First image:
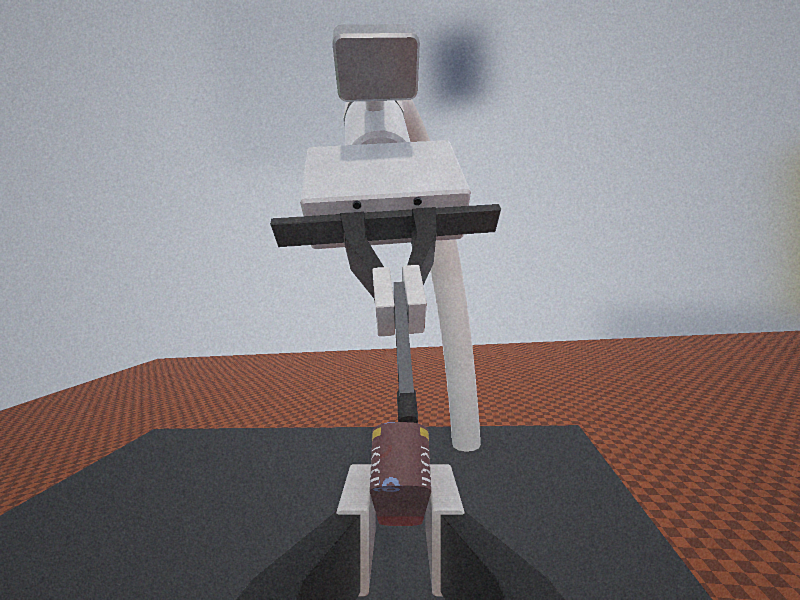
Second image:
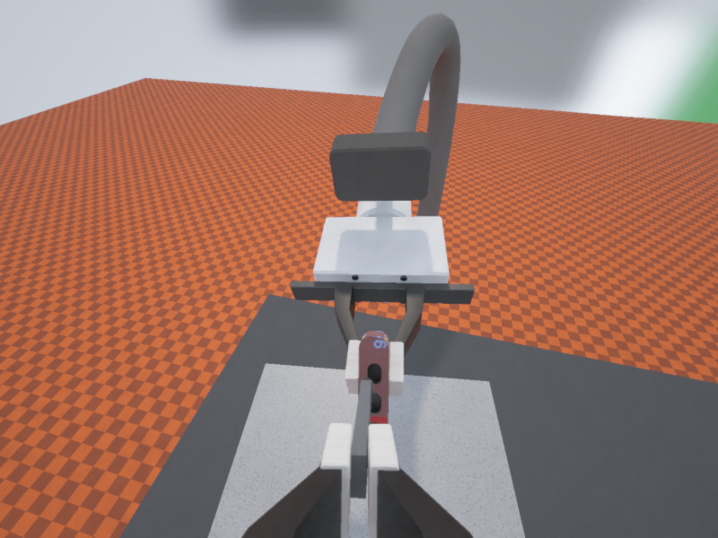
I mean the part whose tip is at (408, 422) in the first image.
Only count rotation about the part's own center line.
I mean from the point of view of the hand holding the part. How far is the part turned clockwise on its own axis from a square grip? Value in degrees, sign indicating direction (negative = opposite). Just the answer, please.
0
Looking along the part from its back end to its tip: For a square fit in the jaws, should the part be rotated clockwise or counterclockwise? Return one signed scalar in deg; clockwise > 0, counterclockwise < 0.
0
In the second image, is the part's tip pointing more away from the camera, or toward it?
Away
